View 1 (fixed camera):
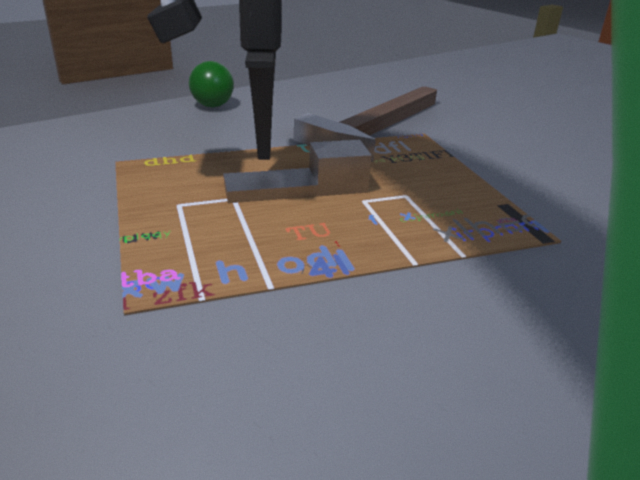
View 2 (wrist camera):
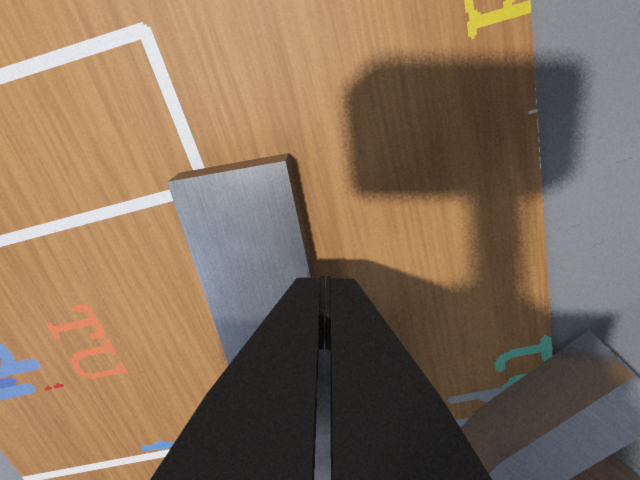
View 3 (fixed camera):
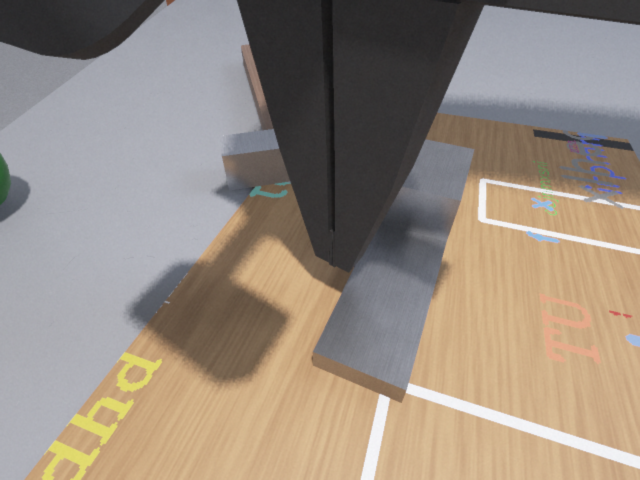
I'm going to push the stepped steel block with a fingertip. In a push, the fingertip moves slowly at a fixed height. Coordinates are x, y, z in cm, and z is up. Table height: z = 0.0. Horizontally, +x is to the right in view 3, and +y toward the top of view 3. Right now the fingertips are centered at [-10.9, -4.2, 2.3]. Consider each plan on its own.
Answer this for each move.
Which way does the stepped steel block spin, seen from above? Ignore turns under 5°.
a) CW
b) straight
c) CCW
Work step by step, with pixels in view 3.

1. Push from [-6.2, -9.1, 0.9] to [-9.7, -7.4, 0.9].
Center of mass: [412, 225]
Path: [472, 383] to [371, 341]
Looking along the push, its line passes 6.8 cm left of the center of mass.
Pushing on the left turns it clockwise.
Answer: a

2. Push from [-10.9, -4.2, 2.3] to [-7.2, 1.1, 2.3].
Center of mass: [412, 225]
Path: [338, 258] to [403, 184]
Looking along the push, its line passes 1.5 cm left of the center of mass.
Pushing on the left turns it clockwise.
Answer: a
